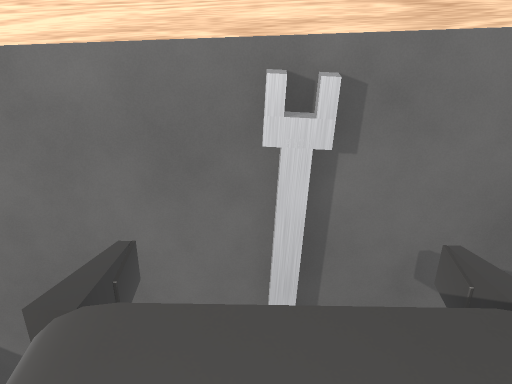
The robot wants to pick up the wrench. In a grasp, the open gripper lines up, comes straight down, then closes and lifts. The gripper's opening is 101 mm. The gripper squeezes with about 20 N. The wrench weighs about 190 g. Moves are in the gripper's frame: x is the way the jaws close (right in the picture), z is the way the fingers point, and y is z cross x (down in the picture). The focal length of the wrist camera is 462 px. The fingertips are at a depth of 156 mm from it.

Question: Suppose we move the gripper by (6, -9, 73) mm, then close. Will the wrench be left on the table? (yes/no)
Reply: no

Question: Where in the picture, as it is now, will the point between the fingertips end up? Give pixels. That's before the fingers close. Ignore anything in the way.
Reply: (293, 155)

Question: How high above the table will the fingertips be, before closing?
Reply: 6 mm
